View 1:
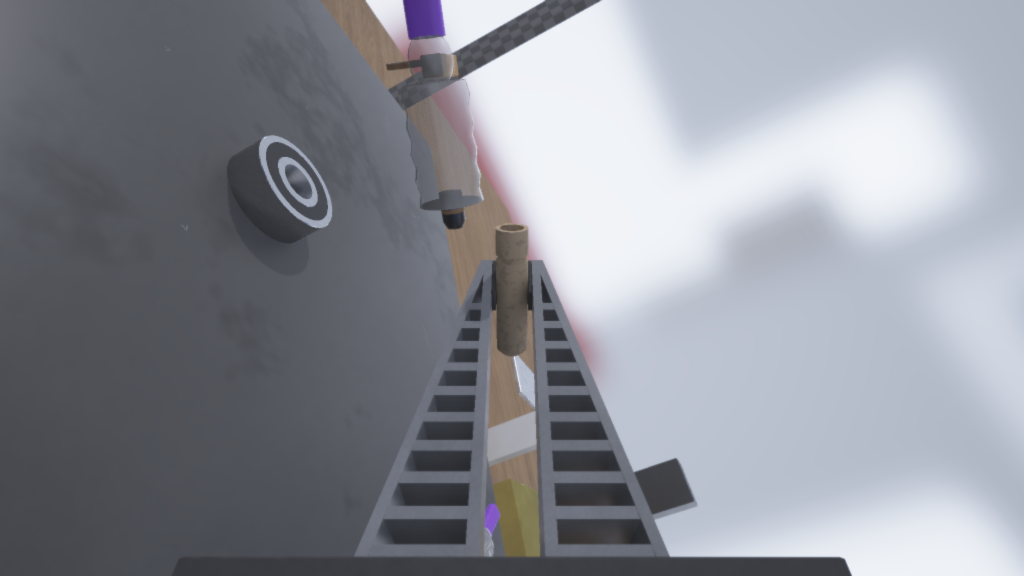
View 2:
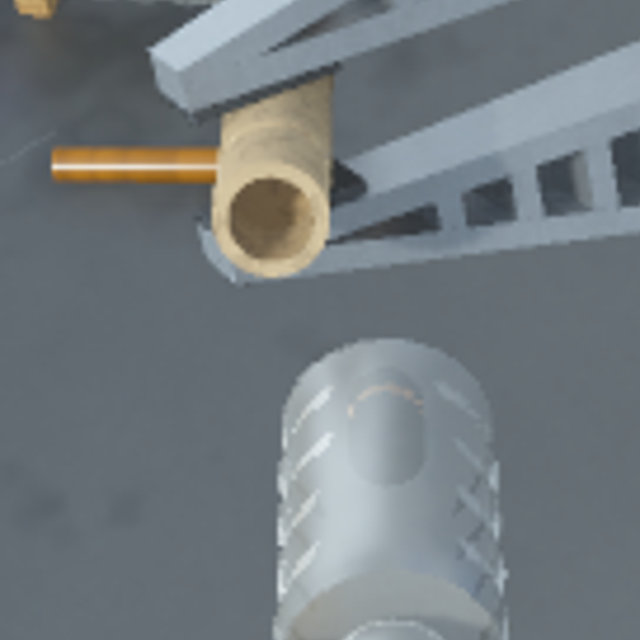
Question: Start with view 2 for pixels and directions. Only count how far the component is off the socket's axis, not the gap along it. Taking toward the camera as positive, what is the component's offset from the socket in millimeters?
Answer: -13.7 mm
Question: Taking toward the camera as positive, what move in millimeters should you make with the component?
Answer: 13.7 mm
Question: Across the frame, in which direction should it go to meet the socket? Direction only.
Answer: left
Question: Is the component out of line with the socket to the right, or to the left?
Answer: right
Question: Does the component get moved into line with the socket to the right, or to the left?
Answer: left
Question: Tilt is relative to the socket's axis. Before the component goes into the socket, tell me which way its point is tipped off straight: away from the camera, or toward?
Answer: Toward
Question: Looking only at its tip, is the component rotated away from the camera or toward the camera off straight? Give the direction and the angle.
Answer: Toward the camera, 6°
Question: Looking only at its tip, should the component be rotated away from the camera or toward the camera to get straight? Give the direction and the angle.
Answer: Away from the camera, 6°
